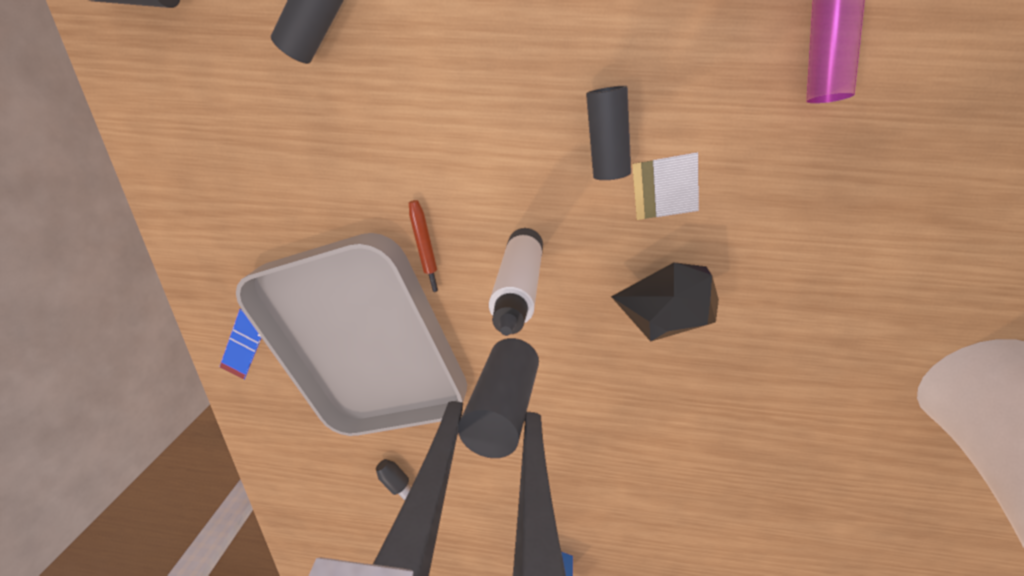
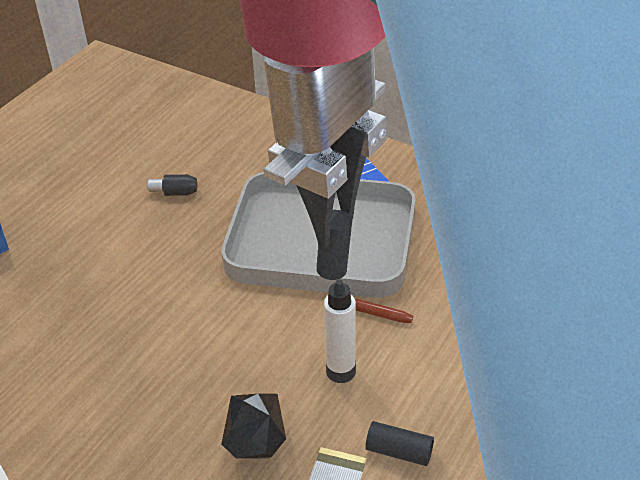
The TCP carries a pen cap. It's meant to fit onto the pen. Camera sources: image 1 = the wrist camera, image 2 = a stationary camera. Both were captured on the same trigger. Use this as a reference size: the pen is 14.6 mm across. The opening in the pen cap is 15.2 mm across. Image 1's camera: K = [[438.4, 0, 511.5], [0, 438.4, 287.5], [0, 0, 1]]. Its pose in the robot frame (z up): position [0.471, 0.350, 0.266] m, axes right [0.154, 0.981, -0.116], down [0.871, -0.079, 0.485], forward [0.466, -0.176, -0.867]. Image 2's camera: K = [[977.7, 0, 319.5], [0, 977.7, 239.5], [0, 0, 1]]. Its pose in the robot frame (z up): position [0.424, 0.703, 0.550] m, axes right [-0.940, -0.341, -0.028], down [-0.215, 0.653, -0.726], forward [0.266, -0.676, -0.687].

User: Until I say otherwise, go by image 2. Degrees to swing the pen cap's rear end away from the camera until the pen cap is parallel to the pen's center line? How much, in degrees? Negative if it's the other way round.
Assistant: -3.0

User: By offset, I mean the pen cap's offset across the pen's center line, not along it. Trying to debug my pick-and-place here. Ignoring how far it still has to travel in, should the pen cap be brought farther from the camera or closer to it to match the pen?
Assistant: Farther

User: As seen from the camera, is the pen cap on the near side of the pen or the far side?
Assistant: near

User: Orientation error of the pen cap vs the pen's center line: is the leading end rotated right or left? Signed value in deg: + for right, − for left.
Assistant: -5.3

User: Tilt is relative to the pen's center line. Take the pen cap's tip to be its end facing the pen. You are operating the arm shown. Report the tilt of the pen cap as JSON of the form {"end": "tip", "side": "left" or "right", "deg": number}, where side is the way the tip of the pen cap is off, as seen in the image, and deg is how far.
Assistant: {"end": "tip", "side": "left", "deg": 5.3}
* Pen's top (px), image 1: [505, 331]
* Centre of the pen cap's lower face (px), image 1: [514, 358]
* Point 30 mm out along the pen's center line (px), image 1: [494, 382]
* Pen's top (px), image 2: [339, 282]
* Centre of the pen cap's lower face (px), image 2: [331, 269]
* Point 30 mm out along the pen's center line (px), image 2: [338, 246]
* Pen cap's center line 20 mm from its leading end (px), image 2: [334, 244]
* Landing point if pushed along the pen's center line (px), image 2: [331, 286]
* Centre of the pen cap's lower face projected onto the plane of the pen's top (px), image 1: [518, 336]
